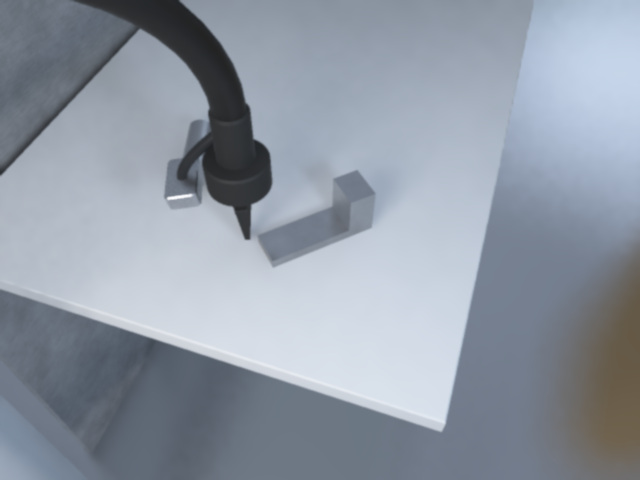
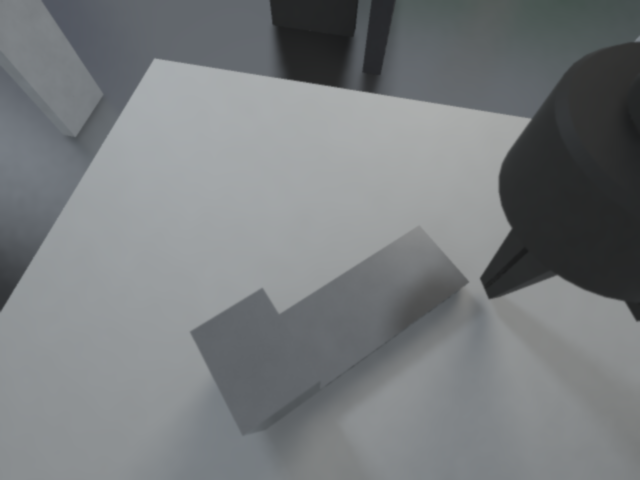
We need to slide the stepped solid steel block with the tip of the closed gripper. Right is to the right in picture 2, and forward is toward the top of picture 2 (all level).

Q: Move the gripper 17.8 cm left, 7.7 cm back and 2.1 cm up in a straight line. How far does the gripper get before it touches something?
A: About 1.0 cm
